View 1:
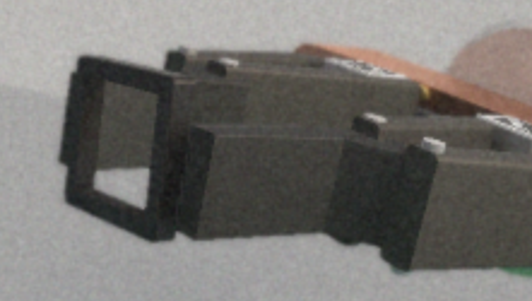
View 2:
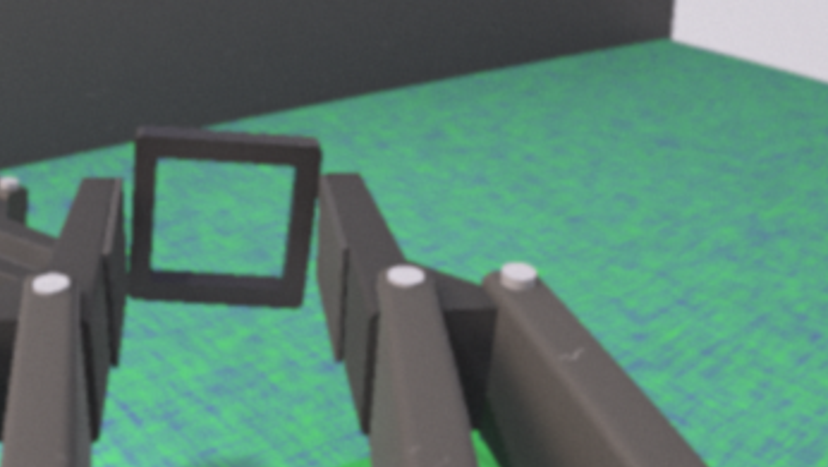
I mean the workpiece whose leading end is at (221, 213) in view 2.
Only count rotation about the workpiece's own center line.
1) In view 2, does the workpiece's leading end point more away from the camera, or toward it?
Away

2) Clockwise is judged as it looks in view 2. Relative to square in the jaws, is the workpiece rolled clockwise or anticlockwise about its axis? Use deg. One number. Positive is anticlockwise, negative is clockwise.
-5

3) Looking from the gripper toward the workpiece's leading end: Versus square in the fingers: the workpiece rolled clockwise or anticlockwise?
Clockwise

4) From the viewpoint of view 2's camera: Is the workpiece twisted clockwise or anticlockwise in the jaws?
Clockwise

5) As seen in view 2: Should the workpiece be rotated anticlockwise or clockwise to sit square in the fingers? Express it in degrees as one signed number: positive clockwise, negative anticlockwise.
-5
